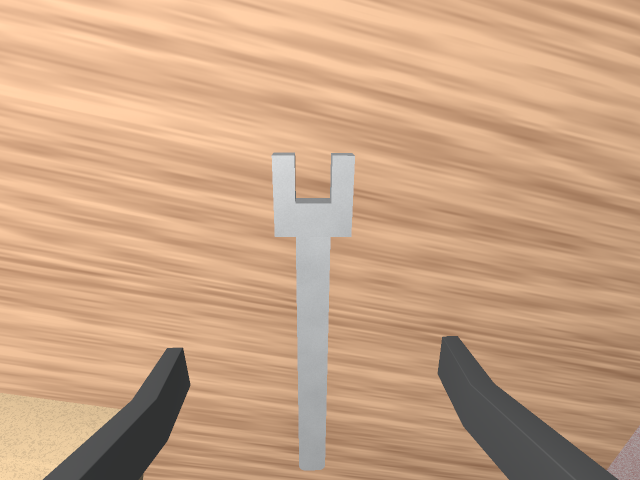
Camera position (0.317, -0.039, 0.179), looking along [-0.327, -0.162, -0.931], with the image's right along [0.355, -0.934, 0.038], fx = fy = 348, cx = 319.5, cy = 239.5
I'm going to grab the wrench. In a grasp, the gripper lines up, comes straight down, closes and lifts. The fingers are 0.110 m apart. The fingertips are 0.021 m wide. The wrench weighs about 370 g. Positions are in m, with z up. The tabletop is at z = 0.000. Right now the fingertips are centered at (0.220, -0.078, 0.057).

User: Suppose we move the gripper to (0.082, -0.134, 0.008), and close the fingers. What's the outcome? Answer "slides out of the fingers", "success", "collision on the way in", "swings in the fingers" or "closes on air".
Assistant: closes on air

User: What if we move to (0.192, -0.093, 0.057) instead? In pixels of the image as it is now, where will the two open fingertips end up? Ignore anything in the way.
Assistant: (205, 421) and (439, 410)

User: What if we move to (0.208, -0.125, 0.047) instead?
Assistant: (283, 395) and (503, 385)

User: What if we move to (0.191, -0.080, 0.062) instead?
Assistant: (172, 423) and (416, 411)
